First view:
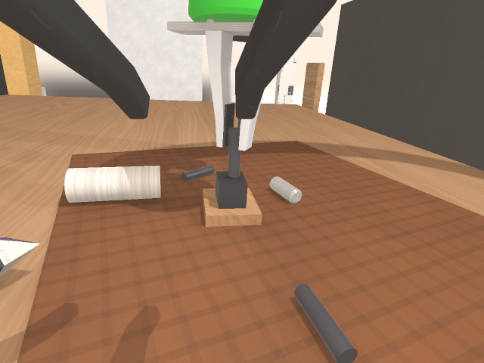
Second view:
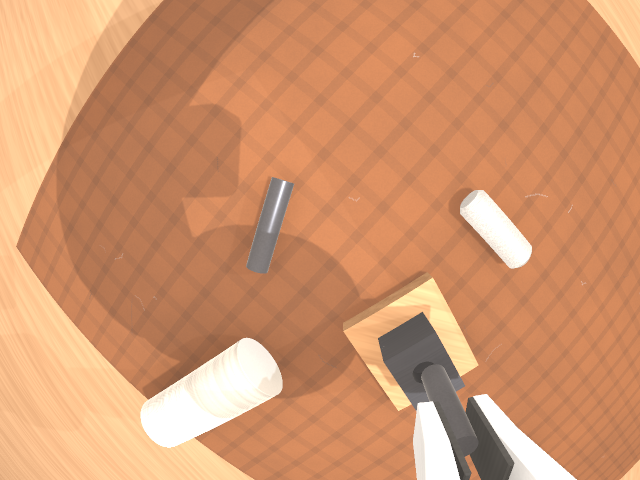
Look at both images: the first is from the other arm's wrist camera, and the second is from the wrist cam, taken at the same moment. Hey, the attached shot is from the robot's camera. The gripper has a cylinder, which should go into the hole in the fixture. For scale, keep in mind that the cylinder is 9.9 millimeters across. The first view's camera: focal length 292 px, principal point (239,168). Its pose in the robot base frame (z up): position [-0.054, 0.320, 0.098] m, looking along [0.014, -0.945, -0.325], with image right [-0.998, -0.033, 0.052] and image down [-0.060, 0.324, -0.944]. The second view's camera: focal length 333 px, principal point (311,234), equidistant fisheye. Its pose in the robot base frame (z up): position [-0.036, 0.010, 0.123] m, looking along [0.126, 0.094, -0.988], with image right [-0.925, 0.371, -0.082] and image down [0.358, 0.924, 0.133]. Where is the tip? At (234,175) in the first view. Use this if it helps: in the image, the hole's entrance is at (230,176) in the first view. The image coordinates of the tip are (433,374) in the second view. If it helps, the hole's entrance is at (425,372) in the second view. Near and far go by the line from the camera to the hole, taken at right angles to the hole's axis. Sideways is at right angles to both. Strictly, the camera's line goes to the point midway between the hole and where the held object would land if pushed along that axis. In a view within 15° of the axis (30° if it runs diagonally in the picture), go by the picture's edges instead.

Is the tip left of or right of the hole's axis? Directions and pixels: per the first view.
Right
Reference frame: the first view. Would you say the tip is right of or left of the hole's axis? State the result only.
Right
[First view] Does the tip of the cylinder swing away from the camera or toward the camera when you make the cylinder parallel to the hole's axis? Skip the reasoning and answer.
Toward
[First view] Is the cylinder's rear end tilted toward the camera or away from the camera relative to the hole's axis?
Toward
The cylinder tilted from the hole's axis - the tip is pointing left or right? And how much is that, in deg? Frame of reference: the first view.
Right, 1 degree
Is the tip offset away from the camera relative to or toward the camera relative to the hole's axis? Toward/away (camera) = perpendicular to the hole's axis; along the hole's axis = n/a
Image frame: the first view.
Toward
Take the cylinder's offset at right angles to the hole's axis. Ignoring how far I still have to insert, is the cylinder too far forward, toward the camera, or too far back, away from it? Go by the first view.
It's too far forward.
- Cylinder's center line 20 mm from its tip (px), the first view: (234,152)
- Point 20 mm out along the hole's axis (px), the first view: (231,154)
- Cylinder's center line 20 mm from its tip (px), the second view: (446,406)
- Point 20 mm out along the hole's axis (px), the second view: (437,401)
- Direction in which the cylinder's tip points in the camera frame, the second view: [0.08, -0.19, 0.98]
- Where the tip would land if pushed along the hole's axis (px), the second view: (432,372)
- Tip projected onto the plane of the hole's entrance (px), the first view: (233,177)
